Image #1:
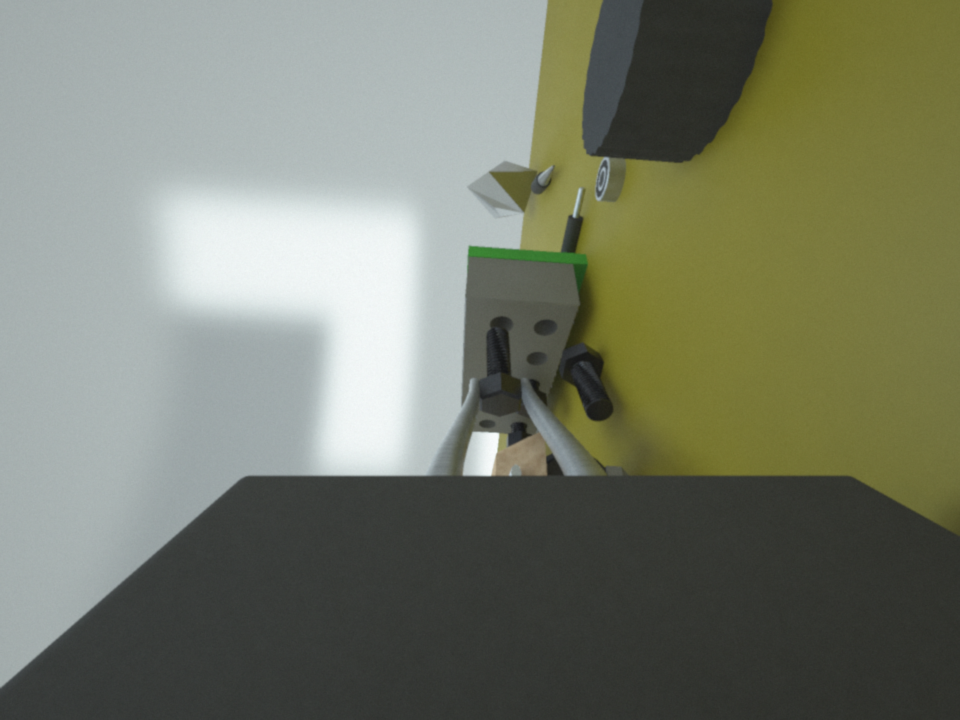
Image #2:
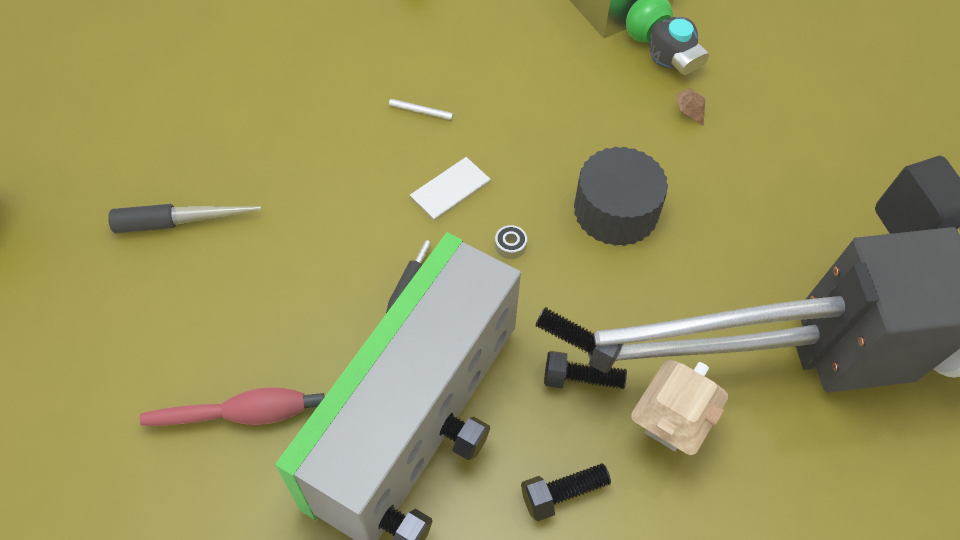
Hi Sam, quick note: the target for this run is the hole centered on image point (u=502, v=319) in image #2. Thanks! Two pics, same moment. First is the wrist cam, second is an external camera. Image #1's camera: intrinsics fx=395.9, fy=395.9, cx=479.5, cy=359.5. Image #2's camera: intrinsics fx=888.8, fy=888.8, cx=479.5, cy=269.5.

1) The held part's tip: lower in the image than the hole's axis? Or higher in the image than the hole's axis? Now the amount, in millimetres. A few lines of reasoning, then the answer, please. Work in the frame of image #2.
Tip at [540, 316], hole at [502, 319]
Gap along the axis ≈ 16.9 mm
Pushed straight in, it lands at [511, 301]
Its miss has a component of 20.0 px toward the top of the picture
Scale that way ≈ 1.93 px/mm
Offset = 20.0 / 1.93 = 10.4 mm
Final answer: Higher, 10.4 mm
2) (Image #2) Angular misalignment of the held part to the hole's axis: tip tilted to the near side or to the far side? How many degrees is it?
Near side, 2°
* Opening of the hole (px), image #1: [501, 324]
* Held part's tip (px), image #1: [497, 334]
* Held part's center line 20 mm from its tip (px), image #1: [498, 364]
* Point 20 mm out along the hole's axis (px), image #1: [501, 351]
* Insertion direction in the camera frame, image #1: [0.04, -0.78, 0.63]
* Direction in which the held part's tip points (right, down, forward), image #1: [0.00, -0.77, 0.64]
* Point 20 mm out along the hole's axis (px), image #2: [536, 337]
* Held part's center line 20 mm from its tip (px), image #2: [574, 334]
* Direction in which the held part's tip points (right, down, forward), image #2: [-0.86, -0.46, 0.22]
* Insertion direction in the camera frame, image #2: [-0.86, -0.44, 0.25]
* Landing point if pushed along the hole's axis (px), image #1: [497, 311]
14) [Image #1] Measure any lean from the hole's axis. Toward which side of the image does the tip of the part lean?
Left
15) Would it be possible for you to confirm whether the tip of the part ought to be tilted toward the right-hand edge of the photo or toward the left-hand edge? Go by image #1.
It ought to be tilted toward the right-hand edge.
